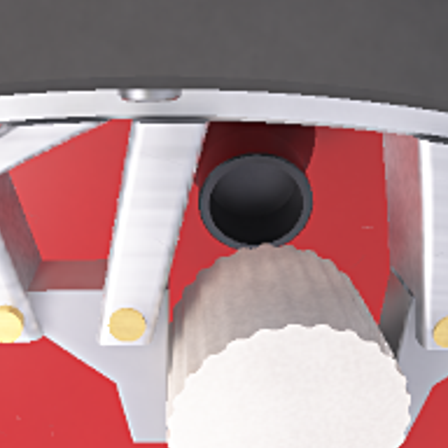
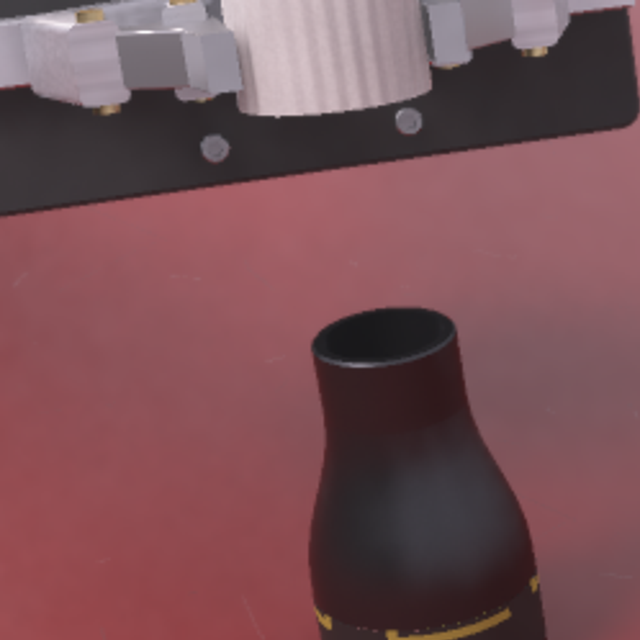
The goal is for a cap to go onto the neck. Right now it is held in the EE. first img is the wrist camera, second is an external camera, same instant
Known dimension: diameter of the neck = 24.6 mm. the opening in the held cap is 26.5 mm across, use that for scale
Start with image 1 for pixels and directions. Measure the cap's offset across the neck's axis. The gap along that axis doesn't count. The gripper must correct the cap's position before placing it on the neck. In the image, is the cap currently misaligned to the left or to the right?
To the left

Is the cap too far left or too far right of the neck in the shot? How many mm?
Left, 1.1 mm

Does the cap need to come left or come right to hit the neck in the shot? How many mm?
Right, 1.1 mm

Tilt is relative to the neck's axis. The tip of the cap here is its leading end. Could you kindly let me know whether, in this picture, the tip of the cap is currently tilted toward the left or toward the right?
The tip is tilted toward the left.

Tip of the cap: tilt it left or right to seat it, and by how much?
Right by 4°

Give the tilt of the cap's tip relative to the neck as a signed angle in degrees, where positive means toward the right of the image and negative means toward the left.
-4°

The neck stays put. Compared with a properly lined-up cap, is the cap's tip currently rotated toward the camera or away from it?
The tip is rotated 10° away from the camera.

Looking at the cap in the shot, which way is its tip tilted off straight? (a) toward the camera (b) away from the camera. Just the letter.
b
